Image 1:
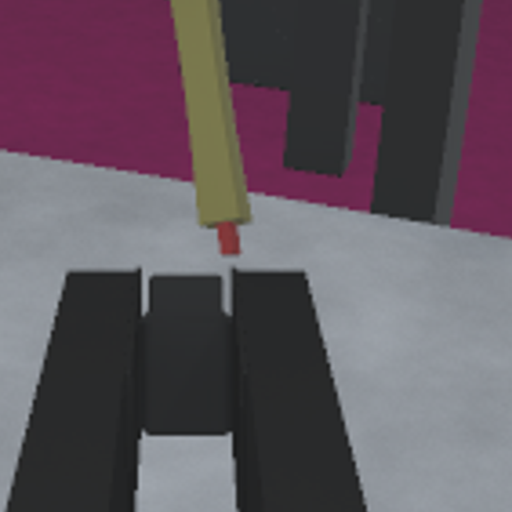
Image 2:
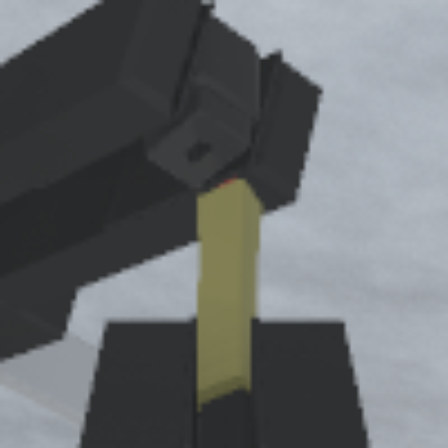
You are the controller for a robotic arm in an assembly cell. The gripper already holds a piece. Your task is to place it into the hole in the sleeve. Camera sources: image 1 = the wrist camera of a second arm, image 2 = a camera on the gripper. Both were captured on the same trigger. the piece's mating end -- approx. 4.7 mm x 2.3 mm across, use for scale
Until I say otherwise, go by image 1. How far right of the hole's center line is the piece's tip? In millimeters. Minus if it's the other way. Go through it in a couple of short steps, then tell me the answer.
Tip at (230, 254), hole at (186, 274)
Gap along the axis ≈ 3.0 mm
Pushed straight in, it lands at (230, 274)
Its miss has a component of 44.1 px right
Scale that way ≈ 6.5 px/mm
Offset = 44.1 / 6.5 = 6.8 mm
So: 6.8
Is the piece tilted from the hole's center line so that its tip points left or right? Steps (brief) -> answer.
Tip at (230, 254)
30 mm back along its center line: (204, 67)
If it were straight, that would be at (230, 61)
The difference has a component of 25.7 px left
At about 6.4 px/mm, that's 25.7 / 6.4 = 4.0 mm
Its tail end leans asin(4.0 / 30) = 8° that way, so its tip points right
So: right
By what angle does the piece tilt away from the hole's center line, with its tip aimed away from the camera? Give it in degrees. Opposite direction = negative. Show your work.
If it were straight, the piece would be seen about 89° from end-on
It's seen about 96° from end-on
Its tail end leans 96 - 89 = 7° away from the camera, so its tip points towards the camera
So: -7
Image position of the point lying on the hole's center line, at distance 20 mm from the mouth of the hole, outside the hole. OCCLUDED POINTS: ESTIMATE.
(186, 144)
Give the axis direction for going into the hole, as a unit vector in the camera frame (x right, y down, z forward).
[0.00, 1.00, 0.01]
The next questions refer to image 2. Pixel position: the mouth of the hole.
(197, 151)
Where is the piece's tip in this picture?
(229, 186)
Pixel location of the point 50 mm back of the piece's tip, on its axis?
(225, 400)
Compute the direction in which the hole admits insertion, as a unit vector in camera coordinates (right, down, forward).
[-0.01, -0.75, 0.66]
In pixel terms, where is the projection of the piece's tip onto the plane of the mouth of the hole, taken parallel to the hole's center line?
(229, 172)
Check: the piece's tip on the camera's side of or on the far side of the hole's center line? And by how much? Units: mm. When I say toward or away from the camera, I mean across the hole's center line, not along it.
far side, 4.5 mm
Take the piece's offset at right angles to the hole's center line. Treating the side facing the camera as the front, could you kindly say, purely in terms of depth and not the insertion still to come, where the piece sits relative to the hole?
Behind it
